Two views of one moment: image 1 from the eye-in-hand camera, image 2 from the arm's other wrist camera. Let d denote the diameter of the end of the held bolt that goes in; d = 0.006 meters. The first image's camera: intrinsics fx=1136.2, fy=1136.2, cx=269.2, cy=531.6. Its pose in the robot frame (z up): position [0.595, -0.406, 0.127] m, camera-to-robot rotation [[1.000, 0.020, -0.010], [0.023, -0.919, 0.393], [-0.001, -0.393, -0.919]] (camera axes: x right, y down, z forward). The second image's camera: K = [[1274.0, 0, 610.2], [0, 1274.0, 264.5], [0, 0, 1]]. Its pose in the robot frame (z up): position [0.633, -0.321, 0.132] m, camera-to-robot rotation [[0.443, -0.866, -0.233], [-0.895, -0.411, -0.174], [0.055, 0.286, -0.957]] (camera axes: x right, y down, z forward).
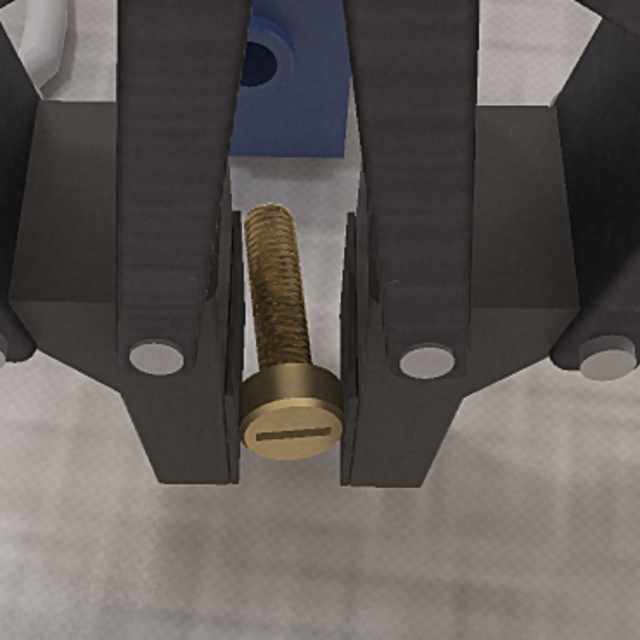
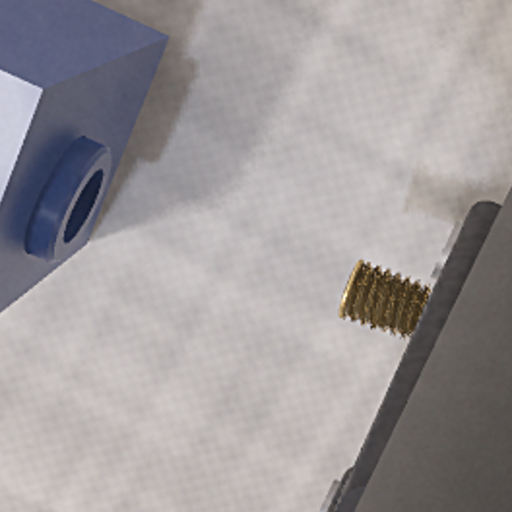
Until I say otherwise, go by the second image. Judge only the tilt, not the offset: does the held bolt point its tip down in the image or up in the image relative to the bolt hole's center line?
Down
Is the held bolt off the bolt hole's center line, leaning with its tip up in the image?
No
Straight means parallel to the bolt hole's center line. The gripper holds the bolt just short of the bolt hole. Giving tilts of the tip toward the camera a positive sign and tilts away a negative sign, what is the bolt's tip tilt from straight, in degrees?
-7°
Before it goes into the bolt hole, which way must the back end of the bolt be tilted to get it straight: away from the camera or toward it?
The back end must be tilted 7° away from the camera.
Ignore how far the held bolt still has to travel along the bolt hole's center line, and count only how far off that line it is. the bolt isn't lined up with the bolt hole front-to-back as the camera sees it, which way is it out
forward, toward the camera
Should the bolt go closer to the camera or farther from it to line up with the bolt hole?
Farther
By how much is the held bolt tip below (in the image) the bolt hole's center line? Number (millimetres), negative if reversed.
-2.8
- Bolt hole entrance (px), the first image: [248, 64]
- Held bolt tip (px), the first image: [268, 220]
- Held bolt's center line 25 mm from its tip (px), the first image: [289, 398]
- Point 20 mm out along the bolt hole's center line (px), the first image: [243, 193]
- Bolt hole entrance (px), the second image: [83, 206]
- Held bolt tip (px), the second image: [349, 287]
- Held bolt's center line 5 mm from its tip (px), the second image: [400, 306]
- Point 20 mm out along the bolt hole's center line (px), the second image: [294, 297]
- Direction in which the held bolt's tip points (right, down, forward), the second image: [-0.94, -0.34, -0.06]
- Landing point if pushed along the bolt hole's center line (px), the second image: [94, 176]
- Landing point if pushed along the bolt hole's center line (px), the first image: [273, 62]
